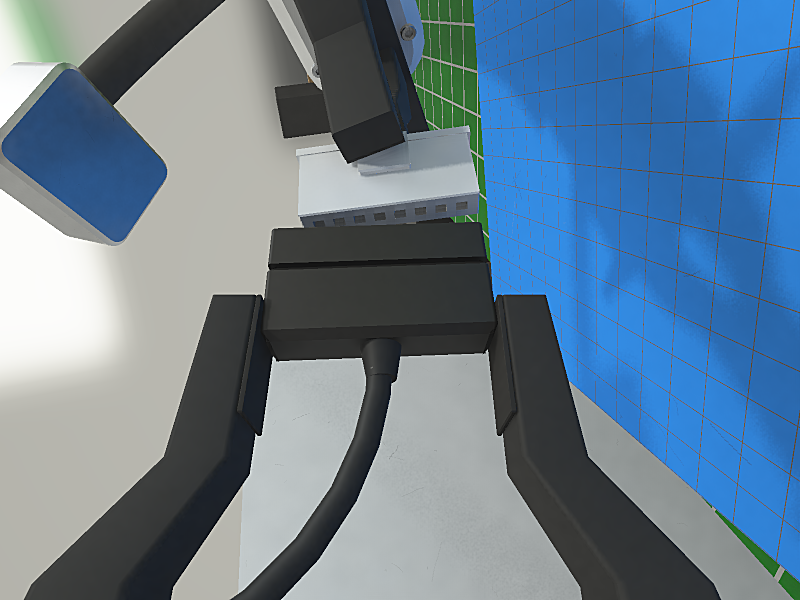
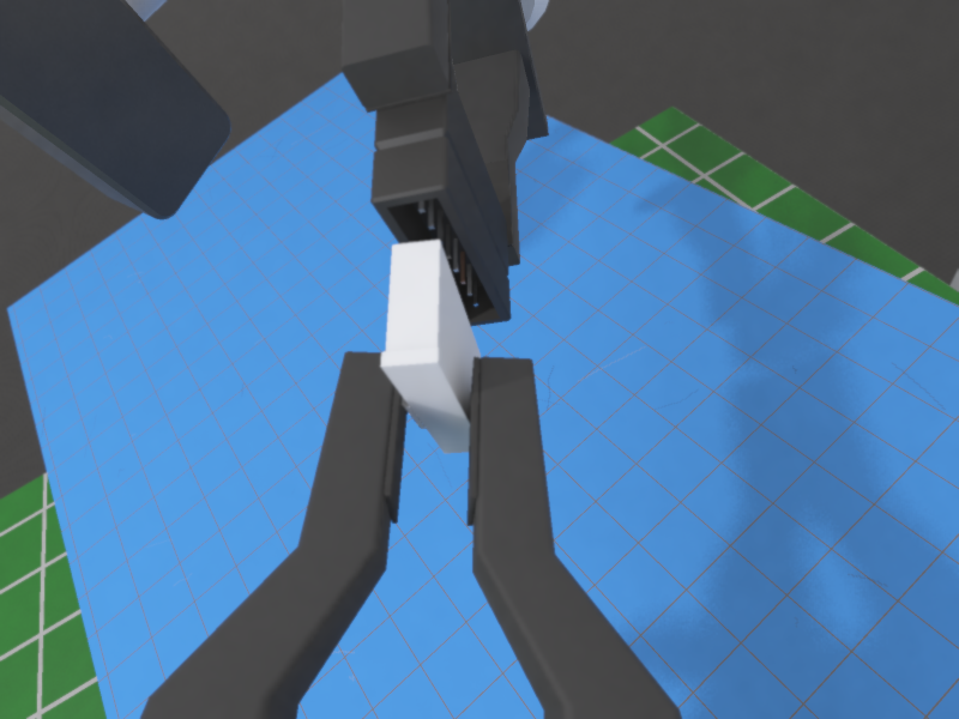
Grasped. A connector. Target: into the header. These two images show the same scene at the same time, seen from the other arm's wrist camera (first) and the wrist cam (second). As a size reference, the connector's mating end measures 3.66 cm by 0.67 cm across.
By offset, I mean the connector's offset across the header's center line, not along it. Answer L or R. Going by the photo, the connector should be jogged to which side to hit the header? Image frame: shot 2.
R
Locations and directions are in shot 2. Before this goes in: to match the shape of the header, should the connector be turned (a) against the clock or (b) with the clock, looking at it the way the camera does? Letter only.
a
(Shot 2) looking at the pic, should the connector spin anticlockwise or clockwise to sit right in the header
anticlockwise
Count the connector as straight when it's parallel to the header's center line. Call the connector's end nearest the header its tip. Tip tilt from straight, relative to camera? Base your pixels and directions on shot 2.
2° away from the camera.
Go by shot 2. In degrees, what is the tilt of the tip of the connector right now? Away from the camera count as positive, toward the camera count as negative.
+2°
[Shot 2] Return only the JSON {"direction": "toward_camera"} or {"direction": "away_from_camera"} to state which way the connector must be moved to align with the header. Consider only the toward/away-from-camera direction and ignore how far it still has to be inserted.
{"direction": "toward_camera"}
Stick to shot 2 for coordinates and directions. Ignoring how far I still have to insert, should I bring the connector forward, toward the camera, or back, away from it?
I should bring it forward.
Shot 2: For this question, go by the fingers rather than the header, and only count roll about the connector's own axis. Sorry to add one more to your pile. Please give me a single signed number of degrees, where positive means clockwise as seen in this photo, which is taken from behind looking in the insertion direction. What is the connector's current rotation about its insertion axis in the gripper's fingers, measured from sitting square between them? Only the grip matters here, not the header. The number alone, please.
-12
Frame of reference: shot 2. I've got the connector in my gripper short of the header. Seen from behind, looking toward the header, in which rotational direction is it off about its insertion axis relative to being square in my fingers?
Counter-clockwise
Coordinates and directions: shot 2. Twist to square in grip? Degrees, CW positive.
+12°
